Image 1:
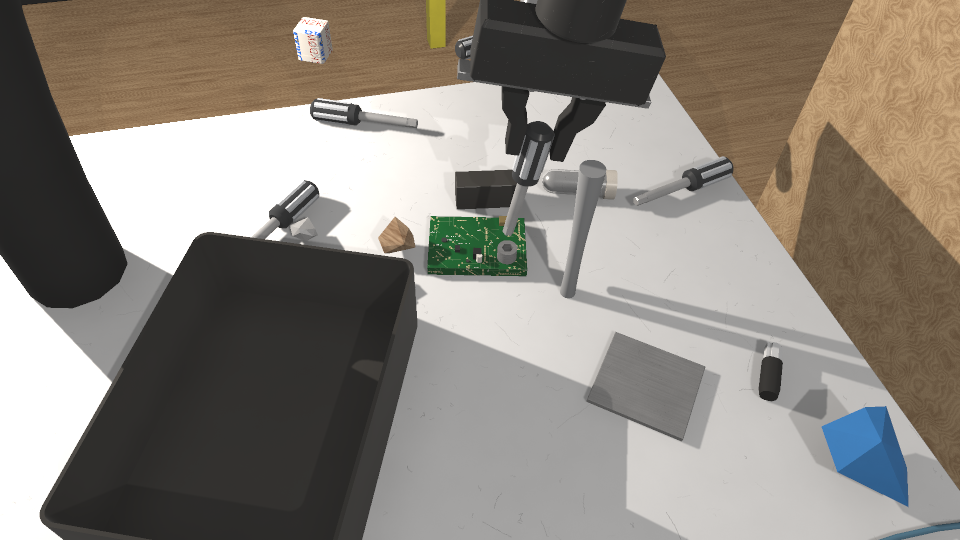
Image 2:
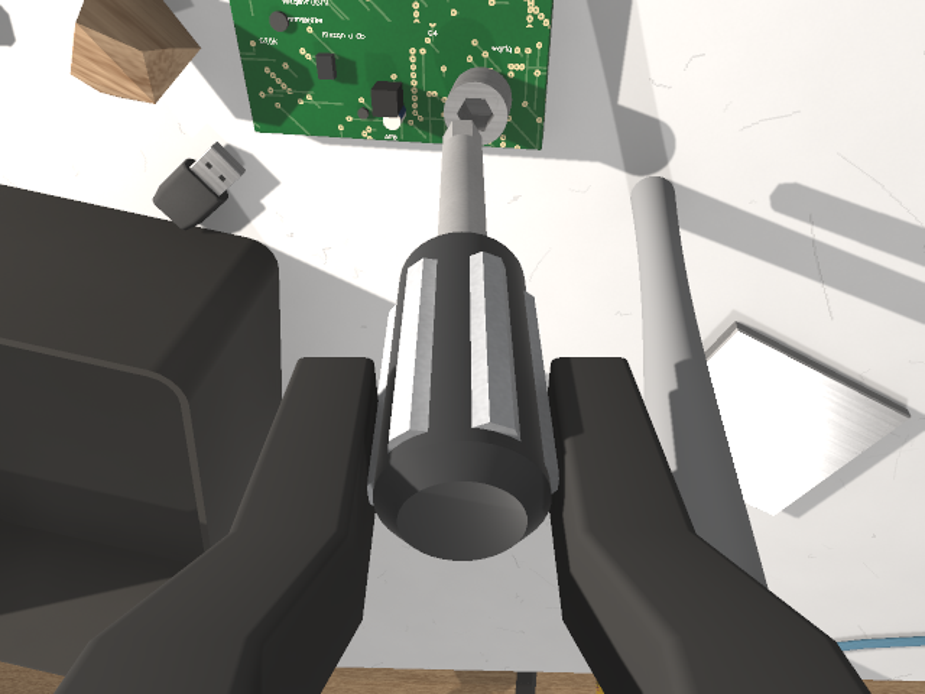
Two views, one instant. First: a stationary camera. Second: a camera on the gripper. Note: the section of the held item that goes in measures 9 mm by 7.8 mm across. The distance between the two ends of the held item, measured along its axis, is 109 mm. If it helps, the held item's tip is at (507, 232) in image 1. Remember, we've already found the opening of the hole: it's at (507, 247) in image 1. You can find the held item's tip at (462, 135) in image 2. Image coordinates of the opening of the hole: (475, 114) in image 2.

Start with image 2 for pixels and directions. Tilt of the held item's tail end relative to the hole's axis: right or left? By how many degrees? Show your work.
Tip at (462, 135)
50 mm back along its center line: (462, 247)
If it were straight, that would be at (420, 244)
The difference has a component of 40.2 px right
At about 5.6 px/mm, that's 40.2 / 5.6 = 7.2 mm
Its tail end leans asin(7.2 / 50) = 8° that way, so its tip points left
Answer: right, 8 degrees

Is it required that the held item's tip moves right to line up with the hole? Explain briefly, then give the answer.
Tip at (462, 135), hole at (475, 114)
Gap along the axis ≈ 17.1 mm
Pushed straight in, it lands at (472, 109)
Its miss has a component of 4.6 px left
Scale that way ≈ 3.95 px/mm
Offset = 4.6 / 3.95 = 1.2 mm
Answer: yes

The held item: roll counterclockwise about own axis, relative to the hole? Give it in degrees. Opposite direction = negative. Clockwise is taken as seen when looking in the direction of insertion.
0

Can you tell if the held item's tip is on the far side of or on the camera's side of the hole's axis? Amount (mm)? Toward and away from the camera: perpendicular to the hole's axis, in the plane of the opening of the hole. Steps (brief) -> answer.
Image 2: tip at (462, 135), hole at (475, 114)
Image 1: tip at (507, 232), hole at (507, 247)
Let g be the gap along the axis, d the offset away from image 2's camera, and s the offset to the right in image 2
s ≈ -1.2 mm
In image 2 it looks 5.4 mm out along the axis: 0.37 g + 0.93 d + 0.01 s = 5.4
In image 1 it looks 12.4 mm out along the axis: 0.67 g - 0.72 d - 0.19 s = 12.4
Solving: g = 17.1 mm, d = -1.0 mm
Answer: camera's side, 1.0 mm
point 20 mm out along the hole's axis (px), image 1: (508, 231)
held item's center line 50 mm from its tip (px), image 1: (521, 188)
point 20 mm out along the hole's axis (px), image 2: (463, 146)
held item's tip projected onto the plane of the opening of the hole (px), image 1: (506, 246)
